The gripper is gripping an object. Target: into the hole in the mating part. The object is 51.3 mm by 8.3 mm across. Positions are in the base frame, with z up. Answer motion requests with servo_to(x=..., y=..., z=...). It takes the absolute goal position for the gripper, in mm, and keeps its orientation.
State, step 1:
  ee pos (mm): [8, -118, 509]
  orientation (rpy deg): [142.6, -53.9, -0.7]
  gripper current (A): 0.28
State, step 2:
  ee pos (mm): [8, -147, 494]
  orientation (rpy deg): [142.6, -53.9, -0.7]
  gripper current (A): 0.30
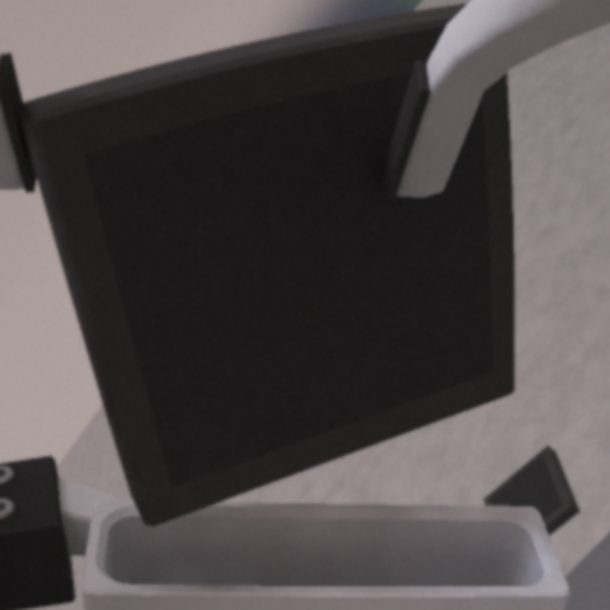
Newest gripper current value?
0.30 A
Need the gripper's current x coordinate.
8
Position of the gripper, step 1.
[8, -118, 509]
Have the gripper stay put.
servo_to(x=8, y=-147, z=494)
